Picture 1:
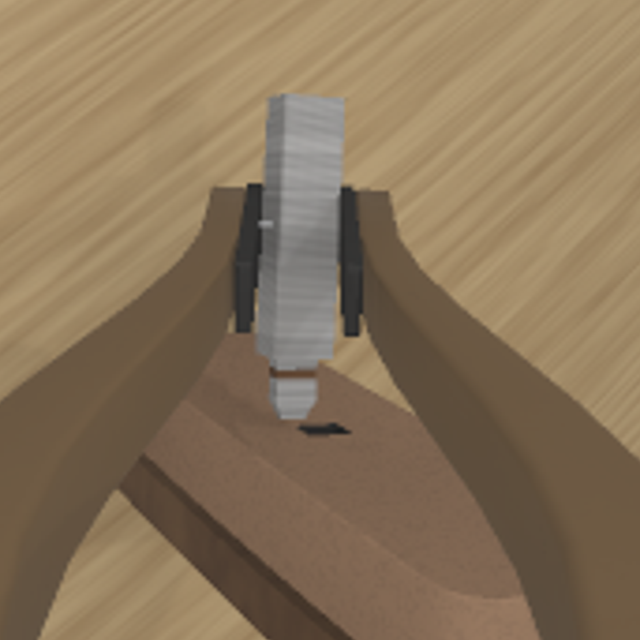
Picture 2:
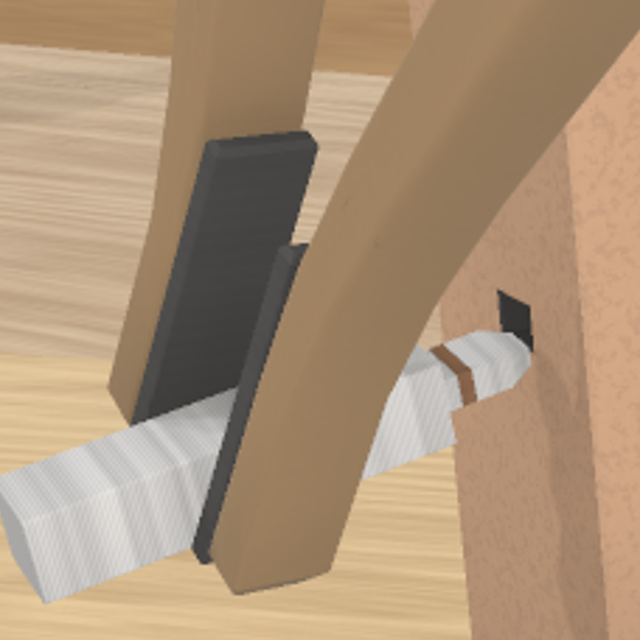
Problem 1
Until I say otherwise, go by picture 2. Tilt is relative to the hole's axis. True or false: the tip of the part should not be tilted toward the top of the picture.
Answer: True
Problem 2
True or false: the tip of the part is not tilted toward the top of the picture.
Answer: False
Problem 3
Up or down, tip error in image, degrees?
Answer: Up 9°
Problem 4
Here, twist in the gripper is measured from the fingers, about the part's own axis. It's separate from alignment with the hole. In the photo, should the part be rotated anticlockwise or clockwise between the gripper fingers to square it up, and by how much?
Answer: It should be rotated 21° clockwise between the fingers.
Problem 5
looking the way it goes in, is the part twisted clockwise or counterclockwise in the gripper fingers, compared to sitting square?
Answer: counterclockwise
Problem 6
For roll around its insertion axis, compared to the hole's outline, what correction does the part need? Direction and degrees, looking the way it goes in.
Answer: Counterclockwise 10°
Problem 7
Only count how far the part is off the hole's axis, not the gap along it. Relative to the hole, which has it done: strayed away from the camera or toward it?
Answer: toward
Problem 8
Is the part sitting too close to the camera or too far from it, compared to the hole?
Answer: Too close
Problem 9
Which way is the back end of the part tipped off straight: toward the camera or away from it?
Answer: The back end is tipped away from the camera.
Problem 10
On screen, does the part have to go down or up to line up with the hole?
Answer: Up
